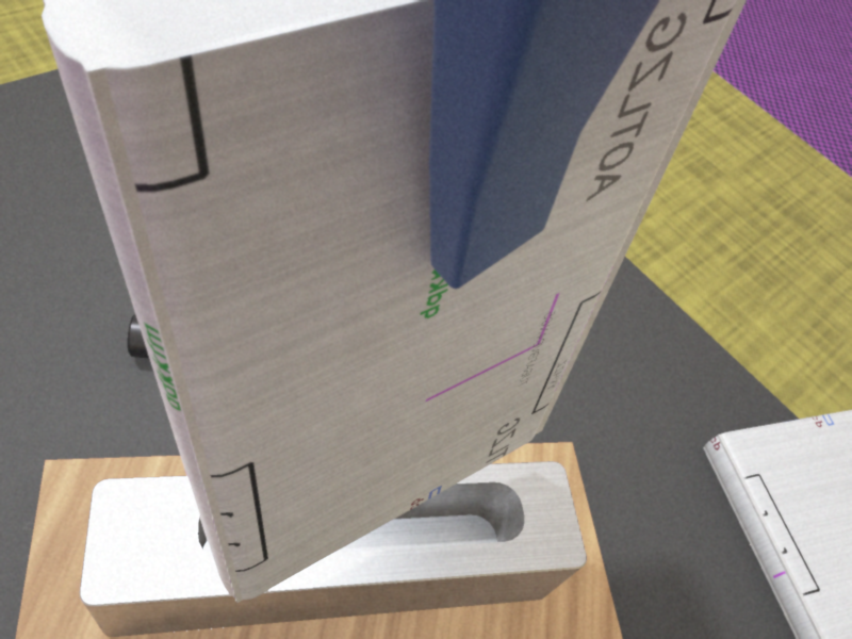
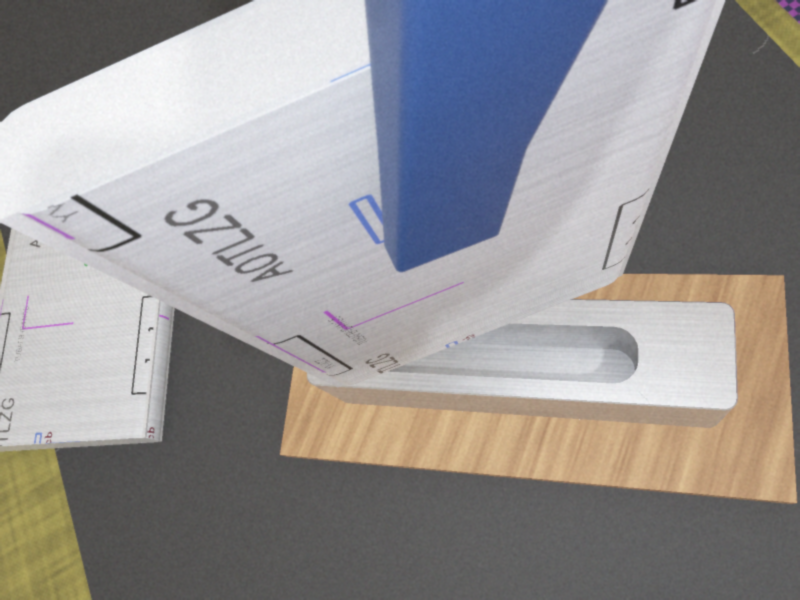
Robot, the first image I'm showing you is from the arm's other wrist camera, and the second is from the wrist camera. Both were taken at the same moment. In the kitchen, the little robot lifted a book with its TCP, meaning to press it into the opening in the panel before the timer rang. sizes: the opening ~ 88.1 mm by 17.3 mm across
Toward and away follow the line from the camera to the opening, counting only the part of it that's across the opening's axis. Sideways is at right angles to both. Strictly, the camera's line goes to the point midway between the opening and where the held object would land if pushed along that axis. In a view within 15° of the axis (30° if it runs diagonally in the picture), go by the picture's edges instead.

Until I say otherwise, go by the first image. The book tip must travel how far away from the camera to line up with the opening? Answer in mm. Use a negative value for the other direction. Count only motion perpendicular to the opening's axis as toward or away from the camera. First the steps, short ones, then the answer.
The first image: lower end at (389, 489), opening at (368, 518)
The second image: lower end at (471, 313), opening at (488, 349)
Let g be the gap along the axis, d the offset away from the first image's camera, and s the offset to the right in the first image
s ≈ 2.2 mm
In the first image it looks 7.9 mm out along the axis: 0.36 g + 0.93 d - 0.01 s = 7.9
In the second image it looks 11.1 mm out along the axis: 0.29 g - 0.47 d + 0.83 s = 11.1
Solving: g = 28.1 mm, d = -2.4 mm
=> +2.4

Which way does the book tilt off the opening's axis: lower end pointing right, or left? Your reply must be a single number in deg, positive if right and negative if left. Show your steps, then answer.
Lower end at (389, 489)
50 mm back along its center line: (409, 372)
If it were straight, that would be at (433, 385)
The difference has a component of 26.9 px left
At about 5.47 px/mm, that's 26.9 / 5.47 = 4.9 mm
Its upper end leans asin(4.9 / 50) = 6° that way, so its lower end points right
=> +6

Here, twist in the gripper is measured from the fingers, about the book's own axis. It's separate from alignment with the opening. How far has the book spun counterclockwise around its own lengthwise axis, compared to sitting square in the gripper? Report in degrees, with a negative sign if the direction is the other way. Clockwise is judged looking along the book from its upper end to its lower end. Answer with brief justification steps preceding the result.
Across its lower end, its midline runs from (222, 581) to (527, 414)
Square in the fingers, that would run from (230, 596) to (518, 403)
So it's rolled about 5° clockwise
=> -5

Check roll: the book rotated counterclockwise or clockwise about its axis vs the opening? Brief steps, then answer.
Across its lower end, its midline runs from (222, 581) to (527, 414)
Matched to the opening, that would run from (206, 504) to (559, 476)
So it's rolled about 25° counterclockwise
=> counterclockwise

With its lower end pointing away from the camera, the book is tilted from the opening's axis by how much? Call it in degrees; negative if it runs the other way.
-1
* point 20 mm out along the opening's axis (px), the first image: (379, 490)
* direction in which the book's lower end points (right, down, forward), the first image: [-0.11, 0.61, 0.78]
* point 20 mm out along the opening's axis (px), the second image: (478, 331)
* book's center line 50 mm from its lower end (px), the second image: (448, 255)
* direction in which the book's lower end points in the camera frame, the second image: [0.19, 0.26, 0.95]
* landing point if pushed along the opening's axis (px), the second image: (486, 339)
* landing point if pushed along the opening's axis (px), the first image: (373, 529)

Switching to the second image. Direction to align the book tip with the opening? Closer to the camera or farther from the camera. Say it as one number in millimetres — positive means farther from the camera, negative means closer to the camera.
-3.1

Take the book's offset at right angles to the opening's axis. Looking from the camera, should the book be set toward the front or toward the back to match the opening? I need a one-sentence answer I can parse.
It should be set toward the front.
